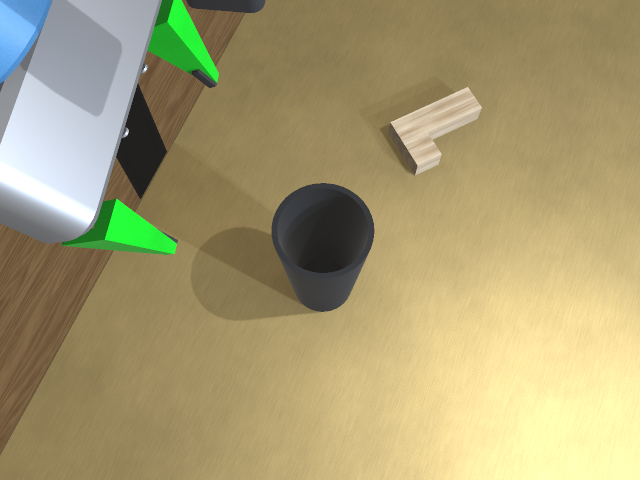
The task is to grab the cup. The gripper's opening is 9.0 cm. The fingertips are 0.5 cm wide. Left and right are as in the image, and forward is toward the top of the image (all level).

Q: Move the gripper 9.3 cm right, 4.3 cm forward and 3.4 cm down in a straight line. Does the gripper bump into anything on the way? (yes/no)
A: no
